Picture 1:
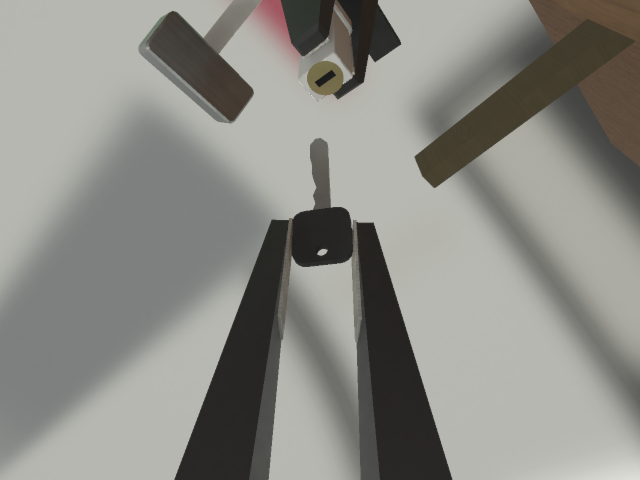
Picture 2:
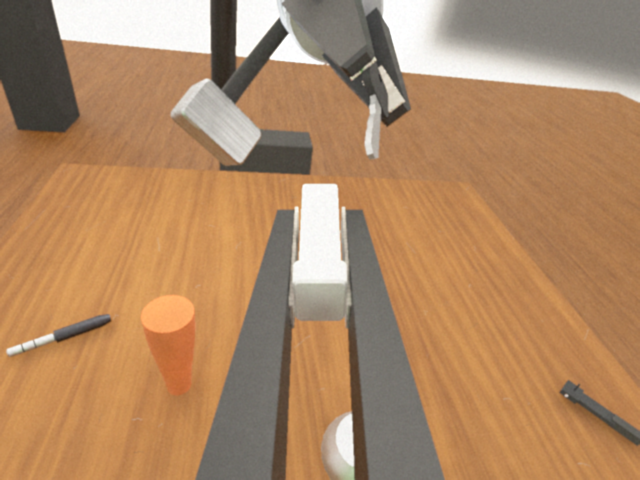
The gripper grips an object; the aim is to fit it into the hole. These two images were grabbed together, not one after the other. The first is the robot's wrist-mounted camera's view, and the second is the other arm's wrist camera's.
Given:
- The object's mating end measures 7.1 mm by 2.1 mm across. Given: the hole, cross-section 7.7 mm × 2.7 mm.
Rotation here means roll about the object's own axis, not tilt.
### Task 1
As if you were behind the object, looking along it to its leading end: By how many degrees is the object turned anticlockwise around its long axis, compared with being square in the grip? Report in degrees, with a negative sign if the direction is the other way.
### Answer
12
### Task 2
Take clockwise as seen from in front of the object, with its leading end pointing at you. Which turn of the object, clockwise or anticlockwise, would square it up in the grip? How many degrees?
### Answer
anticlockwise, 12°
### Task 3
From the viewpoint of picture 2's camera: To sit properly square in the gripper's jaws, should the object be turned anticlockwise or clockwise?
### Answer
anticlockwise
